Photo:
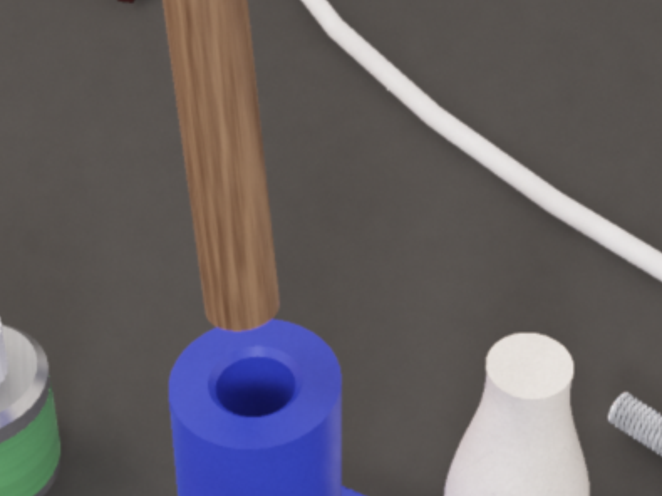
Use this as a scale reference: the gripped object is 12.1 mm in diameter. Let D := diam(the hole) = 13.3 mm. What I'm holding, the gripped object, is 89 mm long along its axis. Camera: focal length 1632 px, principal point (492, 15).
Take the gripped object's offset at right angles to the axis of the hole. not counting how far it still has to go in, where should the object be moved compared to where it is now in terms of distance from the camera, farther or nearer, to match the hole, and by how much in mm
nearer, 3.9 mm
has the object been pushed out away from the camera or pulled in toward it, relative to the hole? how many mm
pushed out away from the camera, 3.9 mm
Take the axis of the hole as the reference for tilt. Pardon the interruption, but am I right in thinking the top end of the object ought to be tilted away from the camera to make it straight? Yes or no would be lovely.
No
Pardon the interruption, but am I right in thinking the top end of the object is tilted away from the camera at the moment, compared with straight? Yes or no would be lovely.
Yes
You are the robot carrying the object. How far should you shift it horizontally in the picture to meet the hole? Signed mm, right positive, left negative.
+1.5 mm
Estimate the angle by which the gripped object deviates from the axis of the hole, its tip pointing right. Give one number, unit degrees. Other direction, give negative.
3
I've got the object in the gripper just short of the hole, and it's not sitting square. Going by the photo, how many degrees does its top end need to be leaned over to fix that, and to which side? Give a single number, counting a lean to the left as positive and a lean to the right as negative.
-3°
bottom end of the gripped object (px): (242, 306)
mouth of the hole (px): (255, 381)
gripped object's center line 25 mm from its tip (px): (227, 182)
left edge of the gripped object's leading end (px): (205, 311)
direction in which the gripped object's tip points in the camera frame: [0.02, 0.86, 0.50]
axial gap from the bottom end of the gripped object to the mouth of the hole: 13.8 mm
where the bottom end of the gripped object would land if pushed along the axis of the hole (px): (245, 364)
